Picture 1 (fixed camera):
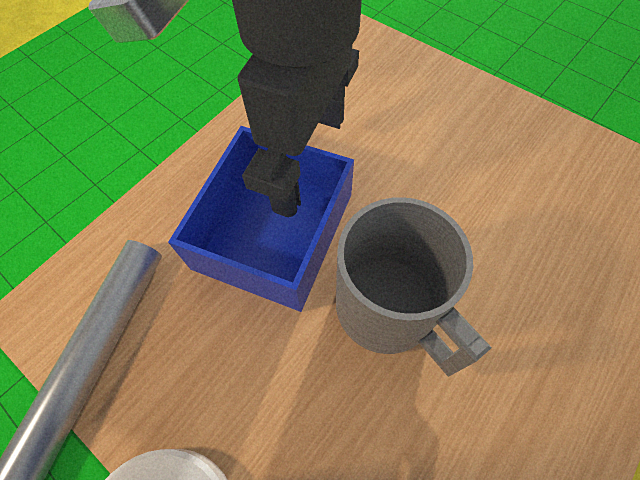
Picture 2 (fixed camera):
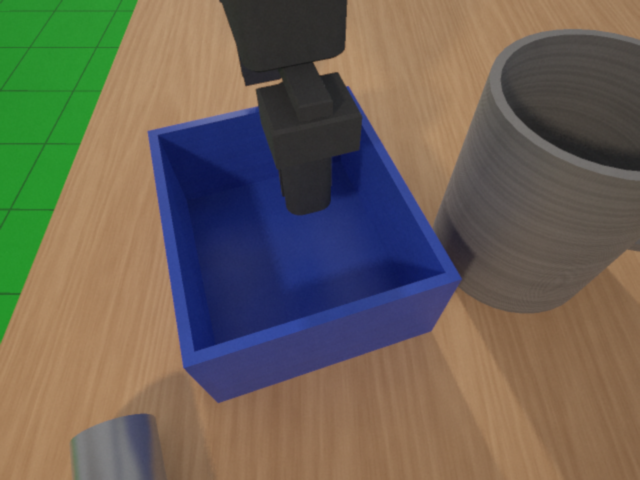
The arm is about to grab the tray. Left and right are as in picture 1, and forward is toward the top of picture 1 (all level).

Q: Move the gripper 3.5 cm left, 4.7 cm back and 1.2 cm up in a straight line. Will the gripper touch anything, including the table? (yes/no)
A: yes
